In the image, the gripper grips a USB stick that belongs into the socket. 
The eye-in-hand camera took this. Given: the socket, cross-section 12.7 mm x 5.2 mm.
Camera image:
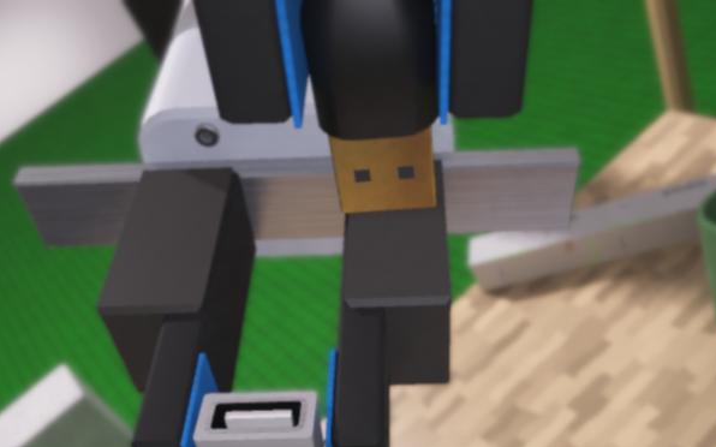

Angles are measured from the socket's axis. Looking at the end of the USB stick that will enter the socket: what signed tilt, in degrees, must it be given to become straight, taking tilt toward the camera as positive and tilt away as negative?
8°

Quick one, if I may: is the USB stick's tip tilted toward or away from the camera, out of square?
Away

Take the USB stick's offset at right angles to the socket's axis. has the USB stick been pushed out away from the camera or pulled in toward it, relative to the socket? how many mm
pushed out away from the camera, 5.8 mm

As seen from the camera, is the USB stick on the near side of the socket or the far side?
far

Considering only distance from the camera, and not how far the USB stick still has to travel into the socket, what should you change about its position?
Move it closer to the camera

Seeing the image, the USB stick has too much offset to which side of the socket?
The right

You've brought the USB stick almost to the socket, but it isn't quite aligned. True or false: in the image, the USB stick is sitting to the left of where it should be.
False

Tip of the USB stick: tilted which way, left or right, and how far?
4° to the right

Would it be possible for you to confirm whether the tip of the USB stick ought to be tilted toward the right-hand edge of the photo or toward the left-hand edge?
It ought to be tilted toward the left-hand edge.
